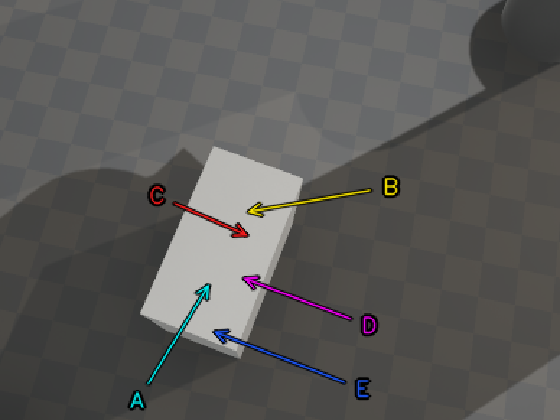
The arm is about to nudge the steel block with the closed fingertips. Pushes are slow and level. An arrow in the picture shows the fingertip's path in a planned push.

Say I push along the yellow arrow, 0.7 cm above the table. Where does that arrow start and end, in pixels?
From [370, 190] to [249, 211]

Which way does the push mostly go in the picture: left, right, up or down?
left

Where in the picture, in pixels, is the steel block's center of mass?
[227, 261]

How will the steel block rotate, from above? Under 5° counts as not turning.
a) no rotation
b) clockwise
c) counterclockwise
c
